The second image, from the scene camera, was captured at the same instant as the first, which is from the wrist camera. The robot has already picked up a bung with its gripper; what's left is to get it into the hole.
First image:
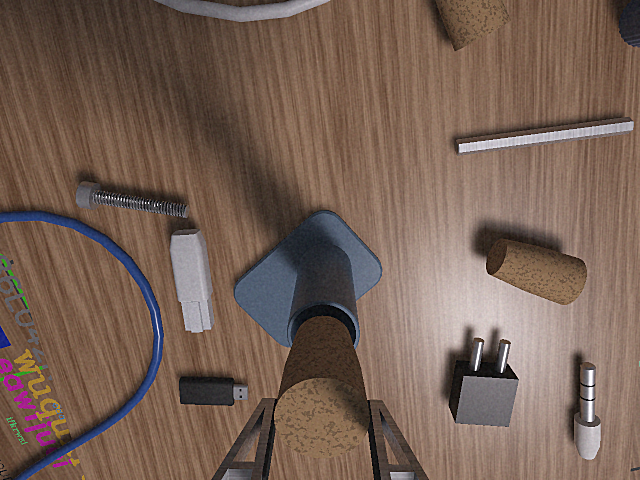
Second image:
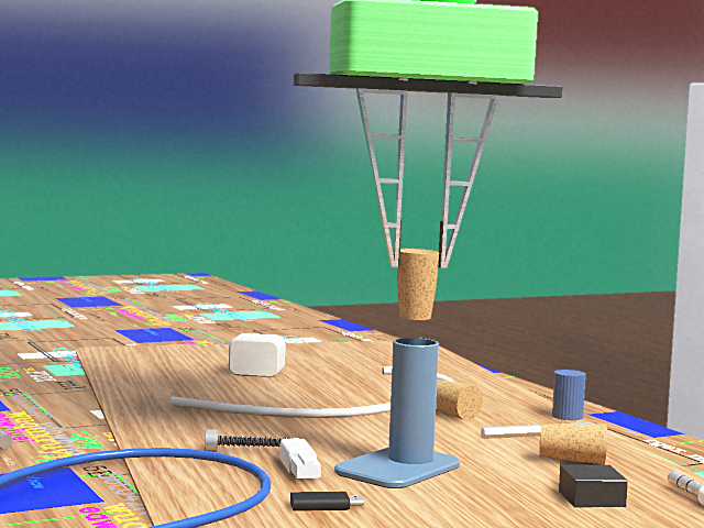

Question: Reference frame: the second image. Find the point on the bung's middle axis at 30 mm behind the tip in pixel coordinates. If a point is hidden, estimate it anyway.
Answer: (418, 258)
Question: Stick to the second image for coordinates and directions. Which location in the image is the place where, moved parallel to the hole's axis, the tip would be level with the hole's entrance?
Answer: (413, 340)
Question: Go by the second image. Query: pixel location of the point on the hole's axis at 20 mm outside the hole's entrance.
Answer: (417, 302)
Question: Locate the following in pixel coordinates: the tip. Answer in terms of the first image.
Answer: (323, 340)
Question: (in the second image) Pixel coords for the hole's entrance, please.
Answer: (415, 341)
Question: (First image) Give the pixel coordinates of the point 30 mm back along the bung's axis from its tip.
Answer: (322, 408)
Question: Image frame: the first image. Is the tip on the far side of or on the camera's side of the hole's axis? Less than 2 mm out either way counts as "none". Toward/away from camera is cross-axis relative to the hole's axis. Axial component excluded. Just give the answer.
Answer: Camera's side
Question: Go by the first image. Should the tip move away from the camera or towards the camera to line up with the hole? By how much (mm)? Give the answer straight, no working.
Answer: Away, 4 mm
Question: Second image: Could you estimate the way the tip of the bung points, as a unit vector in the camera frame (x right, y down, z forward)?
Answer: [-0.05, 0.99, 0.13]
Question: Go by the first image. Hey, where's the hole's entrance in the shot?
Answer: (323, 334)
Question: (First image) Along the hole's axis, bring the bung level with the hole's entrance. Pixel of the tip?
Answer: (323, 322)
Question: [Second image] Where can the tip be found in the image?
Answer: (414, 317)
